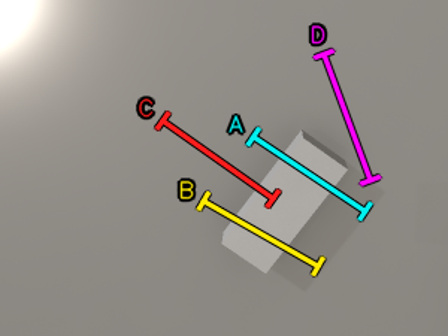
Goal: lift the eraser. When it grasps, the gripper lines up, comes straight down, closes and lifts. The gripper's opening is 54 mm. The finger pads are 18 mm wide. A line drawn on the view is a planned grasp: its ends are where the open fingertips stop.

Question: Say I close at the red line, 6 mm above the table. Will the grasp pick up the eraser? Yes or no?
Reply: No
